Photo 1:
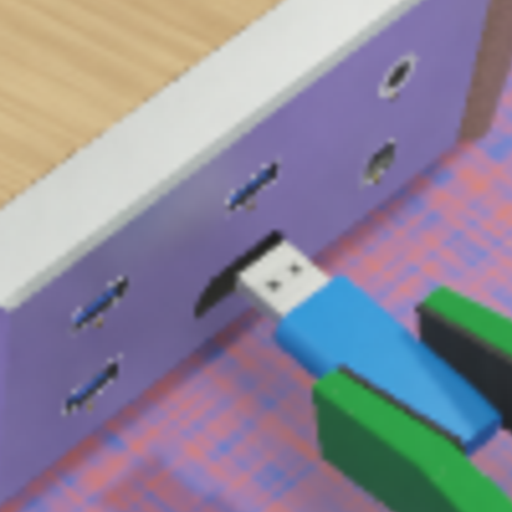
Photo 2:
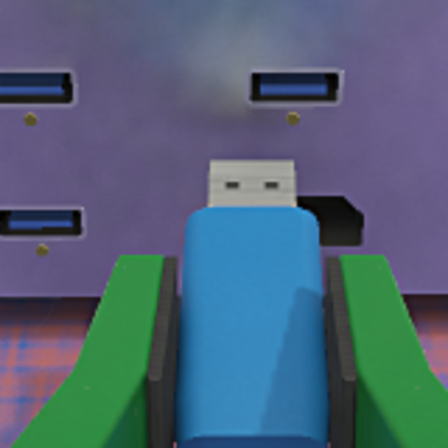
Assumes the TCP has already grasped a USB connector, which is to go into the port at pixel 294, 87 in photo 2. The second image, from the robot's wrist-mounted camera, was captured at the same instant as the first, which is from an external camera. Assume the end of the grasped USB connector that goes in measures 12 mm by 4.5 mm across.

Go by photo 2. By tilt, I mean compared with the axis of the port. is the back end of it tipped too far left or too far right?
left
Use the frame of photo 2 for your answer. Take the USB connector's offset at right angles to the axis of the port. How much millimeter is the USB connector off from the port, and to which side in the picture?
7.0 mm to the left
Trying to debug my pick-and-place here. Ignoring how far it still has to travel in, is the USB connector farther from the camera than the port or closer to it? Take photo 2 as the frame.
Farther
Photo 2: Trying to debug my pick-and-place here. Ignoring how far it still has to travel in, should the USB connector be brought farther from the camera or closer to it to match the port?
Closer
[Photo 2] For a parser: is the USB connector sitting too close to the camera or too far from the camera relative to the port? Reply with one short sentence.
It is too far from the camera.
